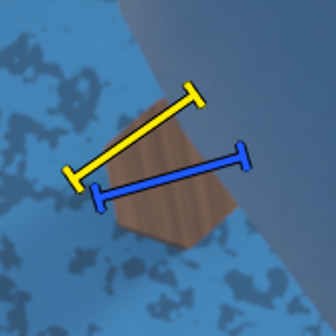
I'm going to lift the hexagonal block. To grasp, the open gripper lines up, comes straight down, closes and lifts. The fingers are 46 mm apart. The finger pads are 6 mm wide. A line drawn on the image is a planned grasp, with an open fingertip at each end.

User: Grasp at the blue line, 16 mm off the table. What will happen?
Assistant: It's held firmly, and lifts cleanly.
